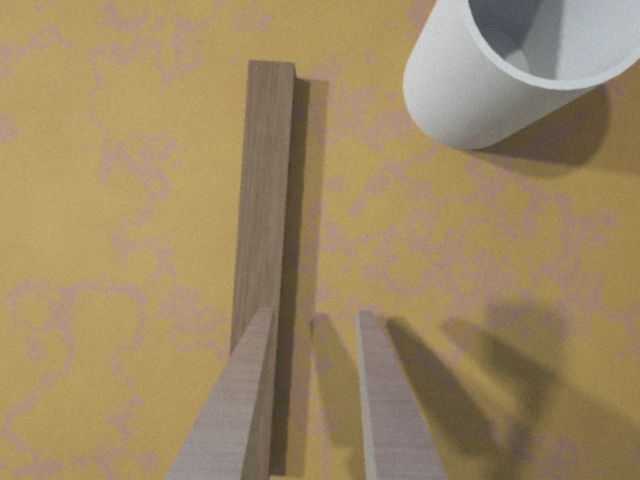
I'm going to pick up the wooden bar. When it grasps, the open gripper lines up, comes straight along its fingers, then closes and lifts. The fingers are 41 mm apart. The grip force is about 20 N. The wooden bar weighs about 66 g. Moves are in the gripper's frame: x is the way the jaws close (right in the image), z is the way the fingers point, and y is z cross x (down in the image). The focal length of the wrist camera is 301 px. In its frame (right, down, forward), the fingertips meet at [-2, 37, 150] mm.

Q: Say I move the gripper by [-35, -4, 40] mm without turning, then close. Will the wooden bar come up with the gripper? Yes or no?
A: Yes

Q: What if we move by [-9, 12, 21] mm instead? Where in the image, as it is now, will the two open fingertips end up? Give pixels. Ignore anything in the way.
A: [265, 295] and [337, 298]

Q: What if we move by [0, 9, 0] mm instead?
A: [275, 323] and [354, 325]

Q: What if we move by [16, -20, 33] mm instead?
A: [309, 240] and [385, 243]

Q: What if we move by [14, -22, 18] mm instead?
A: [305, 257] and [387, 260]

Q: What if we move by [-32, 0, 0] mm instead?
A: [209, 310] and [291, 313]

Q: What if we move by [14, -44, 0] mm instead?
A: [300, 247] and [402, 250]
